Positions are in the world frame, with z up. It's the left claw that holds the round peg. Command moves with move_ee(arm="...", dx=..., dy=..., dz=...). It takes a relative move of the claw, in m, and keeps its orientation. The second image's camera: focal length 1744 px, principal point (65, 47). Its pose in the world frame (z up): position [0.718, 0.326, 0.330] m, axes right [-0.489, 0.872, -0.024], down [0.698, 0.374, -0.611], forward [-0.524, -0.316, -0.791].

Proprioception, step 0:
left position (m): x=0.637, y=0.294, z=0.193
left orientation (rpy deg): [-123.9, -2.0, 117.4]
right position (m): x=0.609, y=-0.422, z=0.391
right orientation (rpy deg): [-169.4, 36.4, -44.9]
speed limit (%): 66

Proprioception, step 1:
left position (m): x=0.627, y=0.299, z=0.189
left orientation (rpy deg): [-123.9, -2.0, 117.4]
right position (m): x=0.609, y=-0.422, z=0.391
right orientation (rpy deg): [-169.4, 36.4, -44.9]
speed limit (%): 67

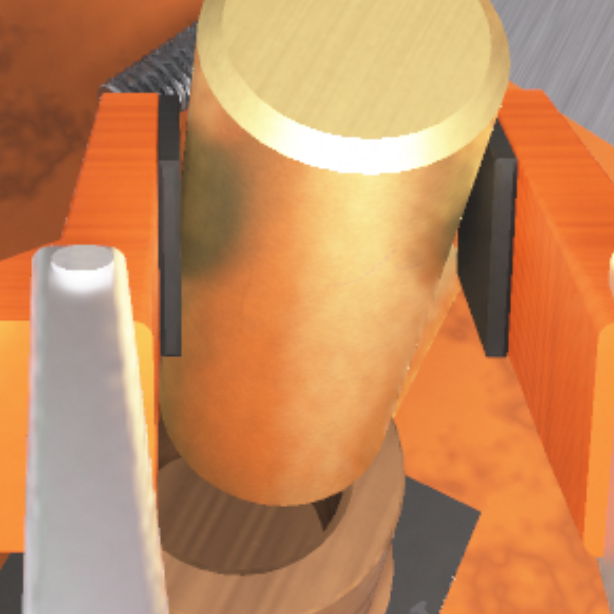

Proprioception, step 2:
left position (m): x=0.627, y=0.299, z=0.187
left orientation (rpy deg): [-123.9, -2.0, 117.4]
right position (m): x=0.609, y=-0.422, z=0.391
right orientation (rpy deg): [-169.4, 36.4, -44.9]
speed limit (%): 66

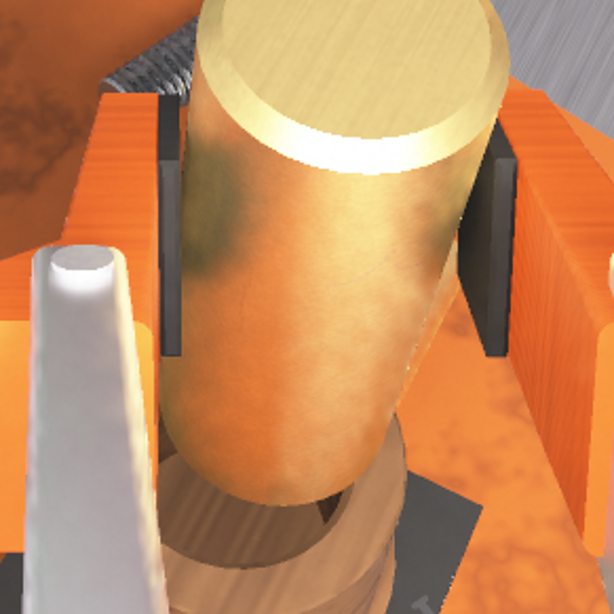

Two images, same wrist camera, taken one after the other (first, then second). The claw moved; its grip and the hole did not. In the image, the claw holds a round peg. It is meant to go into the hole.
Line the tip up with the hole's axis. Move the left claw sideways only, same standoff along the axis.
move_ee(arm="left", dx=0.003, dy=-0.003, dz=0.000)
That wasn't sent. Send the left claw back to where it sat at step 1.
move_ee(arm="left", dx=0.000, dy=0.000, dz=0.002)
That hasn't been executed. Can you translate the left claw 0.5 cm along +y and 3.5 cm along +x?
move_ee(arm="left", dx=0.035, dy=0.005, dz=0.000)
